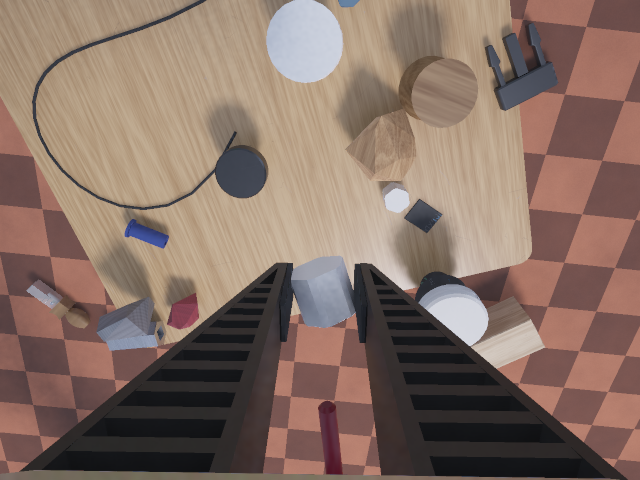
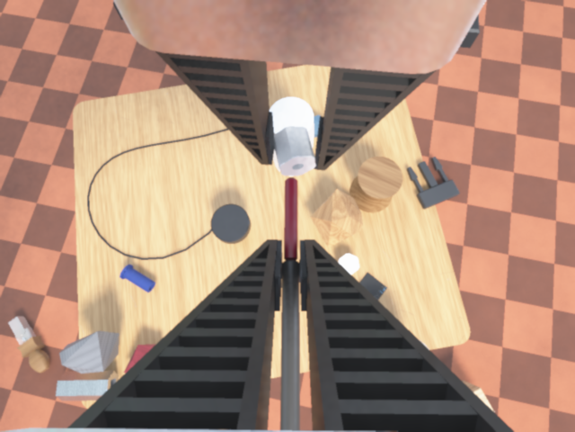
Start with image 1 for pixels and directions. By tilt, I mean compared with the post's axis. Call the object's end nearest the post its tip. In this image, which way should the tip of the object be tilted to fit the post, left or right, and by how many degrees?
Left, 12.2 degrees

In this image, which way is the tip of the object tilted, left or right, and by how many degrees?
Right, 12.2 degrees

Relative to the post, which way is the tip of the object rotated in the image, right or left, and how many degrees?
Right, 12.2 degrees

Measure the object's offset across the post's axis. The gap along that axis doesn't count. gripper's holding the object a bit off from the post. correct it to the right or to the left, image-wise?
to the left

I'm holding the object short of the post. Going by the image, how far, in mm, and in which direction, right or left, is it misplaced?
4.4 mm, right

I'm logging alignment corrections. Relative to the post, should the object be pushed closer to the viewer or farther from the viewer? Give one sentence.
It should be pushed closer to the viewer.

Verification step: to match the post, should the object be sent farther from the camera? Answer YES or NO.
NO

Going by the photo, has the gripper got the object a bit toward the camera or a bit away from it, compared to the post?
A bit away from the camera, 22.8 mm.

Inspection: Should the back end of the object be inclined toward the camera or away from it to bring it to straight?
The back end should be inclined 3.6° toward the camera.
